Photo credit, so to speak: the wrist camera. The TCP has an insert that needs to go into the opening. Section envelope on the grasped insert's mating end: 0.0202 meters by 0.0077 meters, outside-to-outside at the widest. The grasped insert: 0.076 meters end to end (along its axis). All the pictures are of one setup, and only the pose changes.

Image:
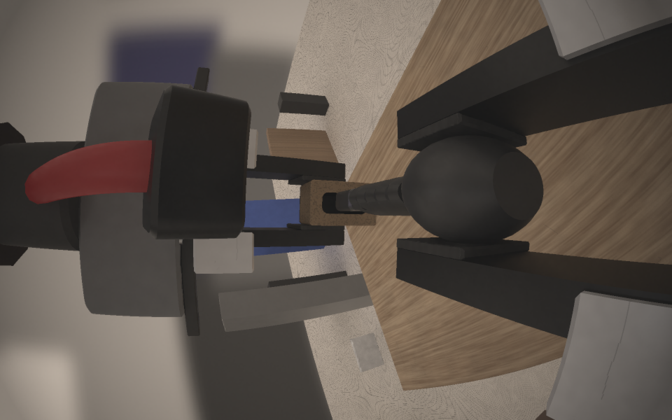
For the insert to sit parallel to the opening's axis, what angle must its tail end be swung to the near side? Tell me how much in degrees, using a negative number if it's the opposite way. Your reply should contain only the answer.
0
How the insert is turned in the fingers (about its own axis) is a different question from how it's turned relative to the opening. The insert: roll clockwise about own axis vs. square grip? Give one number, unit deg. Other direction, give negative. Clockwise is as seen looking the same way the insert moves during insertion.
0
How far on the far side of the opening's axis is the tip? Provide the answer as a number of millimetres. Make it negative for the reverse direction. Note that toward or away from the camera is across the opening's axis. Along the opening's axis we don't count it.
0.0
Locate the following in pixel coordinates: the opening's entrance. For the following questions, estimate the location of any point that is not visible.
(345, 203)

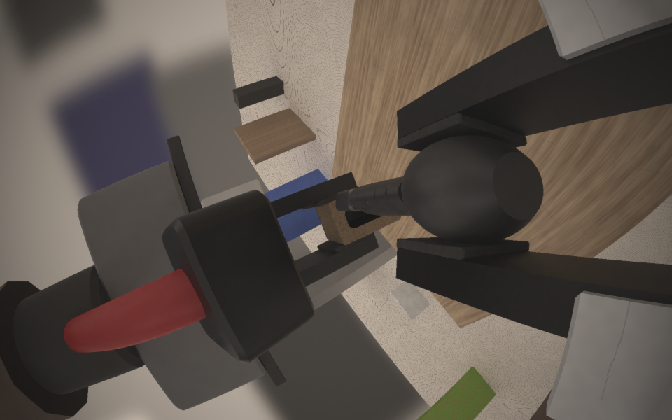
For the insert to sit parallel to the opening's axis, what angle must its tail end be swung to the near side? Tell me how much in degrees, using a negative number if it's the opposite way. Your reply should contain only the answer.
0
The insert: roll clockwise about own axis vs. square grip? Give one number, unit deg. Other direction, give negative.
0
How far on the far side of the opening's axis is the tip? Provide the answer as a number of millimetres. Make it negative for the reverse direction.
-9.7
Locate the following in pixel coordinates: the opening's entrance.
(367, 211)

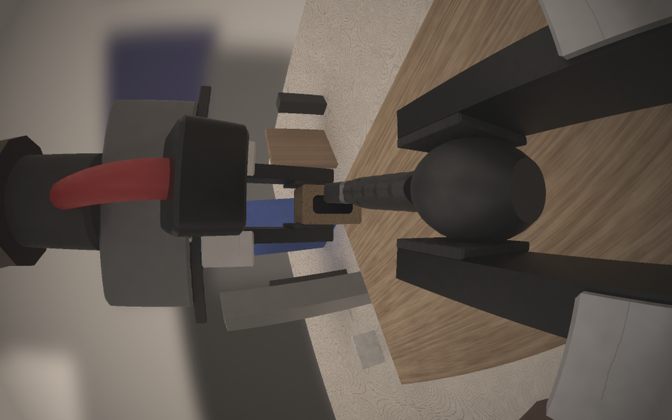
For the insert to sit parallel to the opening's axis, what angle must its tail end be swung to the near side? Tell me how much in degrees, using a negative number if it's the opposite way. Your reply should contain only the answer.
6
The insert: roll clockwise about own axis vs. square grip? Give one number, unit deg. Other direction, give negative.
0
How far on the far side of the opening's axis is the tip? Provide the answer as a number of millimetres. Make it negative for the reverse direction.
-5.3
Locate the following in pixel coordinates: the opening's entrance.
(333, 204)

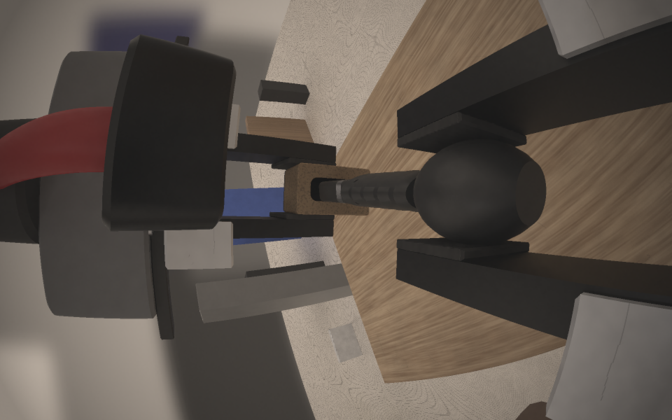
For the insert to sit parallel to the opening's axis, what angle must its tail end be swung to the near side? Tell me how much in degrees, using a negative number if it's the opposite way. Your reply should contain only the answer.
5
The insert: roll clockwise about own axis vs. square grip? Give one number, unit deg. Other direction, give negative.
-9
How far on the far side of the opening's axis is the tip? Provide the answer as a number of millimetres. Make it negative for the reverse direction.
0.1
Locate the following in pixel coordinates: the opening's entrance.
(335, 190)

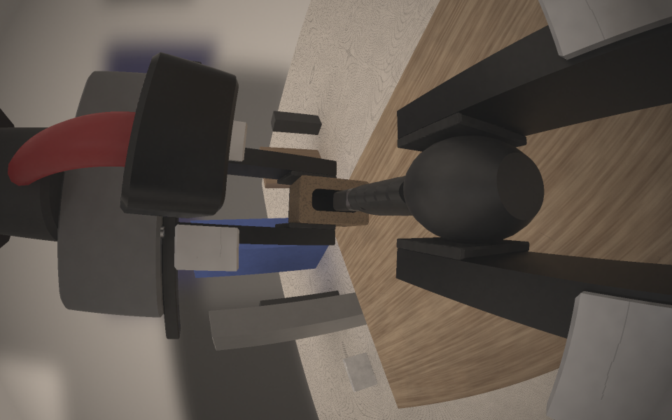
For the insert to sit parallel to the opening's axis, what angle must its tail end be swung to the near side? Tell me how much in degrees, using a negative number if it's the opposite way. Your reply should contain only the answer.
-1
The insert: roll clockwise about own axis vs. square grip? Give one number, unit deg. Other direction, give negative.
0
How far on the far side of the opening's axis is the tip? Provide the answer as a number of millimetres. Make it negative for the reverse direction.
3.7
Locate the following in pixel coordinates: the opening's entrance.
(336, 200)

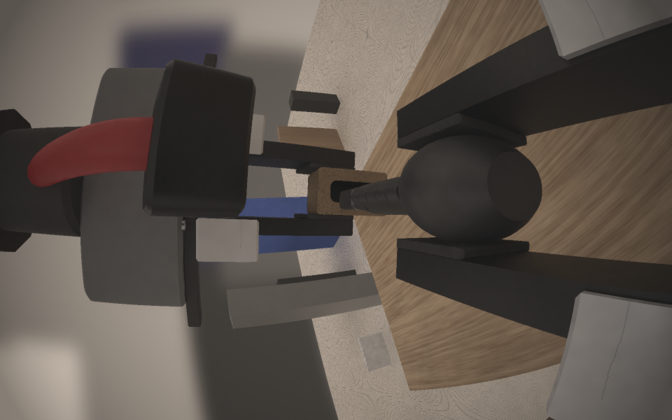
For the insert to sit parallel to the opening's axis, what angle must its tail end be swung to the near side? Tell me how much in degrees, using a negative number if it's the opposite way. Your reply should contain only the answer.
0
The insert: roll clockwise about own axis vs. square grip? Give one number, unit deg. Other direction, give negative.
0
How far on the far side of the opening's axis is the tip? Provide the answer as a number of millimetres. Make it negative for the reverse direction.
-0.8
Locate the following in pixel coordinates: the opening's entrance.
(354, 192)

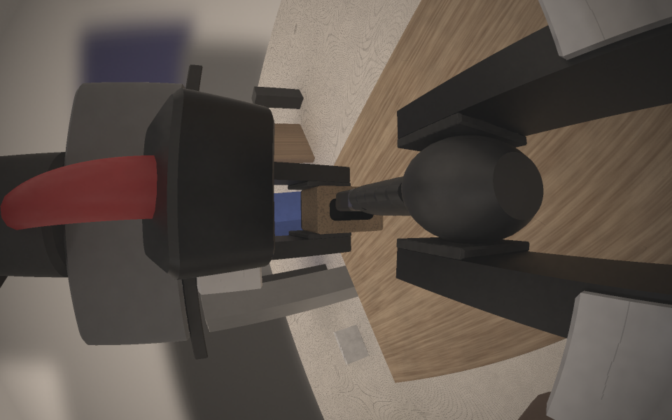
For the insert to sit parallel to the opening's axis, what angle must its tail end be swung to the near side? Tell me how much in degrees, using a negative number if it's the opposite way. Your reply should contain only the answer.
-5
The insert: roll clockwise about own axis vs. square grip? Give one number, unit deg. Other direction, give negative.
0
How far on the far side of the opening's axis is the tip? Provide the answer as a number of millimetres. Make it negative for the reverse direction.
-2.1
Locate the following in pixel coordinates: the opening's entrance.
(352, 209)

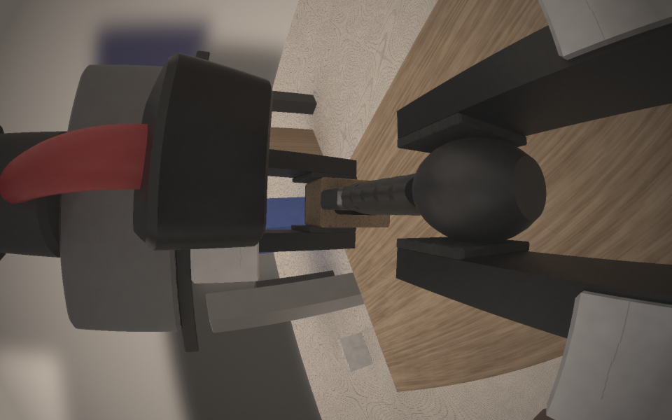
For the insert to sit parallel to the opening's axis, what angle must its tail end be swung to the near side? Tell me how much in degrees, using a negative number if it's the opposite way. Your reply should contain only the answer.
6
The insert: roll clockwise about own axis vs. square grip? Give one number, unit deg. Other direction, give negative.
0
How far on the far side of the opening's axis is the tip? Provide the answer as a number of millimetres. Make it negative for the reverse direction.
-8.7
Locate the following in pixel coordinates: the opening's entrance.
(357, 203)
